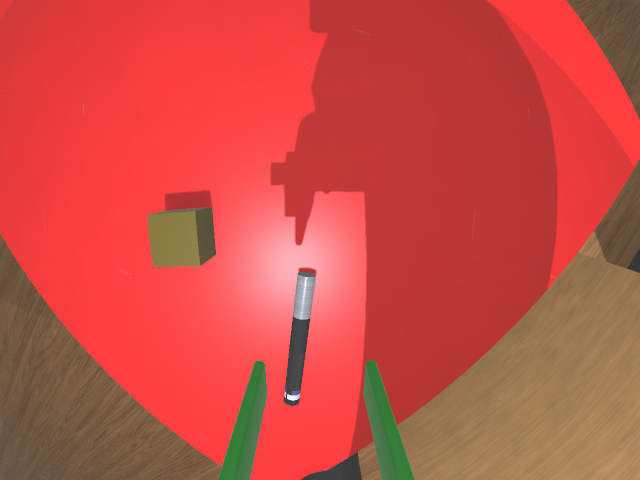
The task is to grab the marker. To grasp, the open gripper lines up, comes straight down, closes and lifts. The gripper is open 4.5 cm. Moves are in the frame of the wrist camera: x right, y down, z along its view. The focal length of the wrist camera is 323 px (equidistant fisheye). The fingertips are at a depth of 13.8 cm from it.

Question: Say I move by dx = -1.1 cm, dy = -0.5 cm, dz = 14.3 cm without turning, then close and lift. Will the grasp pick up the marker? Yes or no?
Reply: No
